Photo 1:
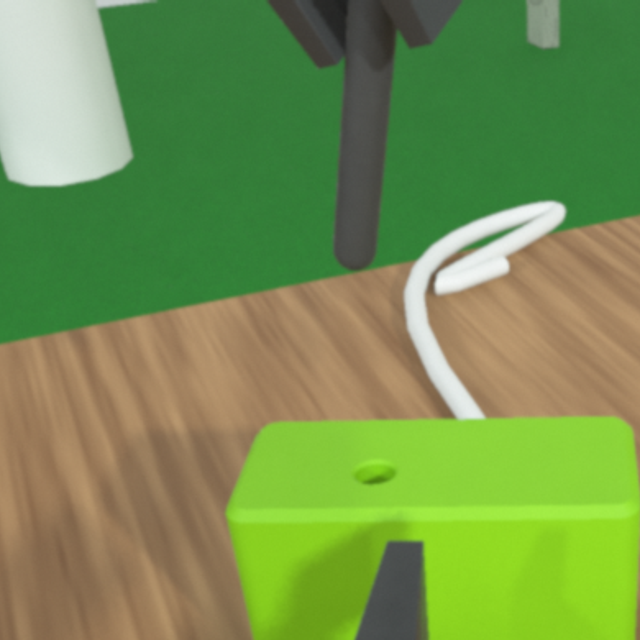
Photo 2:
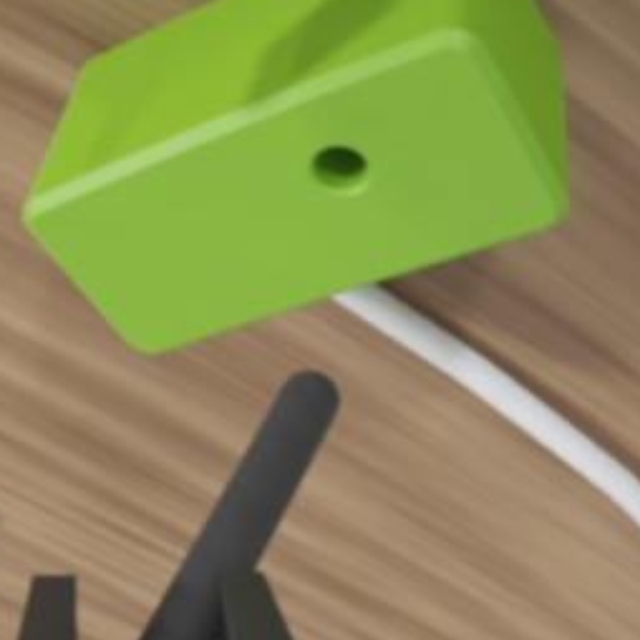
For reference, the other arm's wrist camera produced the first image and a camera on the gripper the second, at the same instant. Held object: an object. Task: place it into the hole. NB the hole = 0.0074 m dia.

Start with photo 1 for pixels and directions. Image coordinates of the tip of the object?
(353, 267)
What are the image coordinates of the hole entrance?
(374, 471)
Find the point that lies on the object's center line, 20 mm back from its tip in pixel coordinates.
(362, 149)
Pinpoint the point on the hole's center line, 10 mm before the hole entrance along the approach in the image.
(368, 423)
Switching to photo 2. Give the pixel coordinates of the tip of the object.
(320, 380)
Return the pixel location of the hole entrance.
(340, 170)
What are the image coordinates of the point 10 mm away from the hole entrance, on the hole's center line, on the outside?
(333, 216)
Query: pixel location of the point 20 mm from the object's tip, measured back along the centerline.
(253, 503)
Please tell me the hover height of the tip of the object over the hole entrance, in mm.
37
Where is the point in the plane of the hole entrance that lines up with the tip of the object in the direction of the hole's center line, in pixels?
(350, 186)
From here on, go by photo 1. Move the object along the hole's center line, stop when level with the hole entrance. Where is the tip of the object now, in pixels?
(376, 463)
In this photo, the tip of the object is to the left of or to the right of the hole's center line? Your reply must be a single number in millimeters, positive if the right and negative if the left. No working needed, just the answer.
1
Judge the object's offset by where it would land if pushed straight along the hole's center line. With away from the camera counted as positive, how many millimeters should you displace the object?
-3 mm
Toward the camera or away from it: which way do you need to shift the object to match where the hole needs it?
Toward
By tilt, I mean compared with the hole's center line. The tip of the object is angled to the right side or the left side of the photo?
It is angled to the left side.
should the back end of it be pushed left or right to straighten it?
left
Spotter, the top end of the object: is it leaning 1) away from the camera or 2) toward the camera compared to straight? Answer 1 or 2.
2
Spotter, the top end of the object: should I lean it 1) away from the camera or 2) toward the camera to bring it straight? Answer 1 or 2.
1
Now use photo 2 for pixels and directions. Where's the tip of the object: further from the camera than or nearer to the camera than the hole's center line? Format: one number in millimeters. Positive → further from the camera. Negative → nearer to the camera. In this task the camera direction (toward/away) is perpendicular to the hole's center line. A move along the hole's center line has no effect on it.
2
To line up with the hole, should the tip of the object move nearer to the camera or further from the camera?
nearer
